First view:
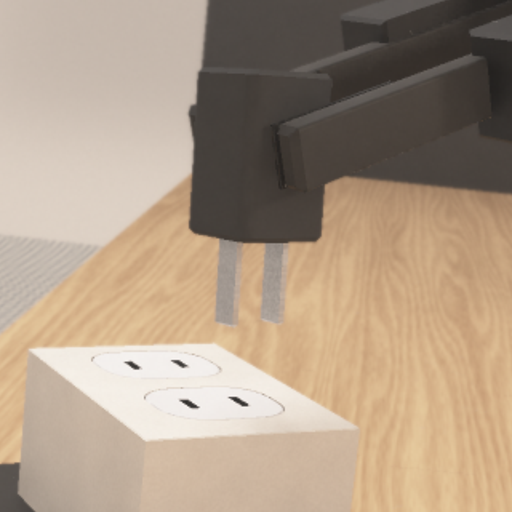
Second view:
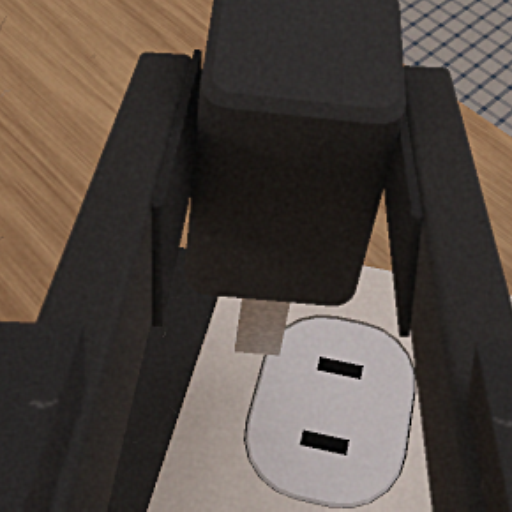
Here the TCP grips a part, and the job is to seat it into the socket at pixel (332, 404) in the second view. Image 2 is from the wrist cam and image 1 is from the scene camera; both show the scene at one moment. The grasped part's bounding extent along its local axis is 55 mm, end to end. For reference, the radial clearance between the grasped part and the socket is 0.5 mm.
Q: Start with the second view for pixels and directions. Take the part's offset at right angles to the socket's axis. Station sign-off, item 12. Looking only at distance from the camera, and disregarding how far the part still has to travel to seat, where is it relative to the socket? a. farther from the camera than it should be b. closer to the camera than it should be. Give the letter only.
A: a
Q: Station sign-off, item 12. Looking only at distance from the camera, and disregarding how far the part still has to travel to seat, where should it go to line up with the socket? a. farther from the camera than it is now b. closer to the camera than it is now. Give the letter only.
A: b
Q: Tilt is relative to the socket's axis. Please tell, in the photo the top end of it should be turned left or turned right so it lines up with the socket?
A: left
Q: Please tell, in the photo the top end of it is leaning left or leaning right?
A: right
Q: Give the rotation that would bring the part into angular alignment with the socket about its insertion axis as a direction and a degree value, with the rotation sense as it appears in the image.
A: clockwise 11 deg
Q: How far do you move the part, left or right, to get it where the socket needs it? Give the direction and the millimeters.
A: 12 mm right
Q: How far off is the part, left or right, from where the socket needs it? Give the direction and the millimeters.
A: 12 mm left
